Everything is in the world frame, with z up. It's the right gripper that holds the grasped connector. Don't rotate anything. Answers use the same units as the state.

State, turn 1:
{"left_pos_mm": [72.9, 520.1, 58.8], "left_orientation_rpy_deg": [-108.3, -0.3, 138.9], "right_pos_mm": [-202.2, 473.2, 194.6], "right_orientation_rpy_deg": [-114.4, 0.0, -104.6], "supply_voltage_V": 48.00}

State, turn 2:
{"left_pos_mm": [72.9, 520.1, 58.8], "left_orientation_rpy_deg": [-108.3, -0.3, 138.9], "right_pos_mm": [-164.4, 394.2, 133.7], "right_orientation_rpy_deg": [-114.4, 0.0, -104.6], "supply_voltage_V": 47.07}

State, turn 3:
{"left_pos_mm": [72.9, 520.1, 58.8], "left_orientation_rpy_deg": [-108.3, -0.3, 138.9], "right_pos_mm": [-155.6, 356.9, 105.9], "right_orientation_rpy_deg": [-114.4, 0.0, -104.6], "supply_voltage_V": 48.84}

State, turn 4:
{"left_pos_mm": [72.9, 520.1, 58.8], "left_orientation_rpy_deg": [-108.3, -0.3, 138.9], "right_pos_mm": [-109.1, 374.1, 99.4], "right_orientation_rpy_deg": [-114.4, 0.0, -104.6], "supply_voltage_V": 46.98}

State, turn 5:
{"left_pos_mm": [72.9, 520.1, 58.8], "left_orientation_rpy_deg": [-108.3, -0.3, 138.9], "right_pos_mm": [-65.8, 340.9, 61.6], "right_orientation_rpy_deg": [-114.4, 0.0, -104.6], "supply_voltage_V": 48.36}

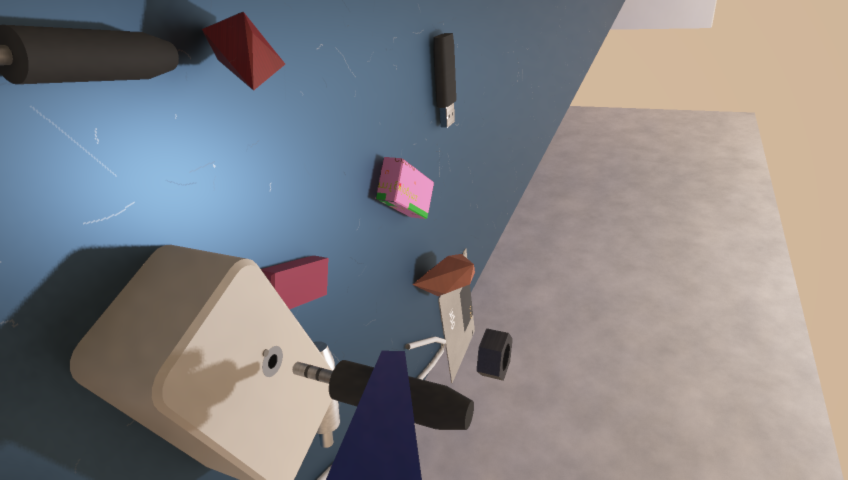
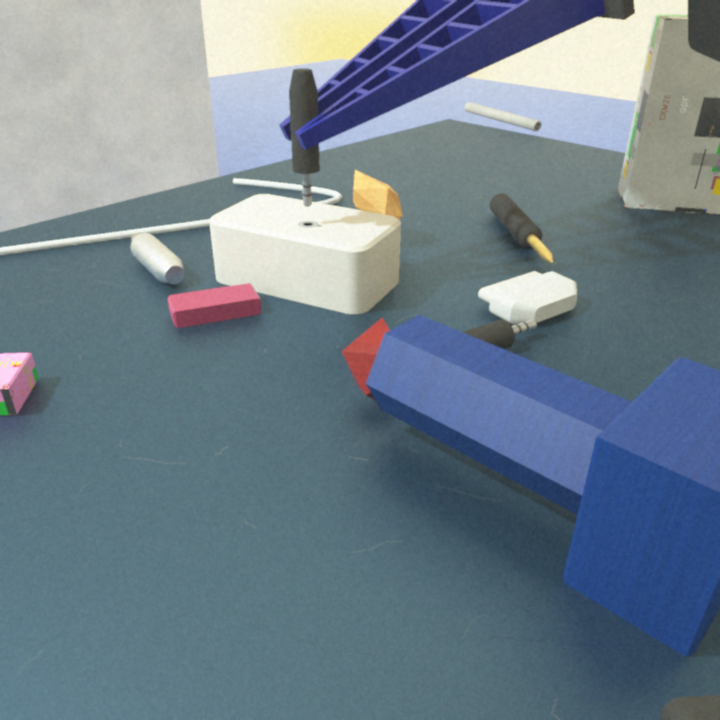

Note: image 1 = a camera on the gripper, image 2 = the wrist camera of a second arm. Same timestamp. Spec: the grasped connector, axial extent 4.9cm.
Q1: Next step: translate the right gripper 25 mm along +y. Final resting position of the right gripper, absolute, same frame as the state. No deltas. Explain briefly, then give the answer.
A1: Now at [-65.8, 340.9, 61.6]
Move by [0.0, 25.0, 0.0]
x: -65.8 + 0.0 = -65.8
y: 340.9 + 25.0 = 365.9
z: 61.6 + 0.0 = 61.6
Answer: [-65.8, 365.9, 61.6]
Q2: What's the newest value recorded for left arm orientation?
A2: [-108.3, -0.3, 138.9]
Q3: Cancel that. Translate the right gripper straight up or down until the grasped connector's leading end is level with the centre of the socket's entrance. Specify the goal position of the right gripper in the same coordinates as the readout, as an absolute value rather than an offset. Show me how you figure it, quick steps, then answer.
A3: Now at [-65.8, 340.9, 61.6]
Move by [0.0, 0.0, -7.5]
x: -65.8 + 0.0 = -65.8
y: 340.9 + 0.0 = 340.9
z: 61.6 - 7.5 = 54.1
Answer: [-65.8, 340.9, 54.1]
